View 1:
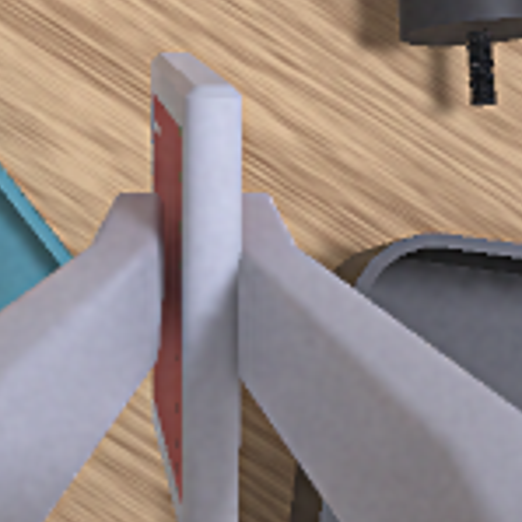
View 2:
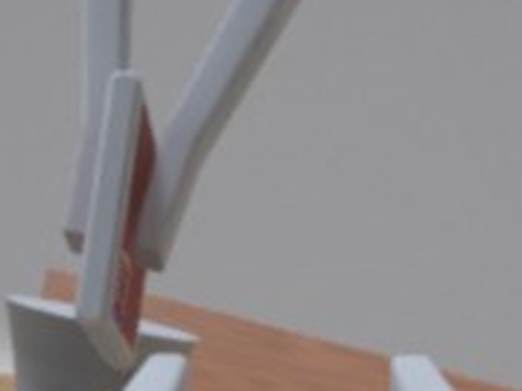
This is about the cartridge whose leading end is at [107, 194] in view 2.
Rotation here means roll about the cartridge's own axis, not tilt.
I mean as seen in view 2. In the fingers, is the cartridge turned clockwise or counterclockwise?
counterclockwise
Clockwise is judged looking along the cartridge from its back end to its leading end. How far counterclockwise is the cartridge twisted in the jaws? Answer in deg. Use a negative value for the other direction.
-6
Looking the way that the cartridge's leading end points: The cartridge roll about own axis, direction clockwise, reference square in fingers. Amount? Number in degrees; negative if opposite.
6
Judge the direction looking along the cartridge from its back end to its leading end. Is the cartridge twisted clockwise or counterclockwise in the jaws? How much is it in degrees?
clockwise, 6°
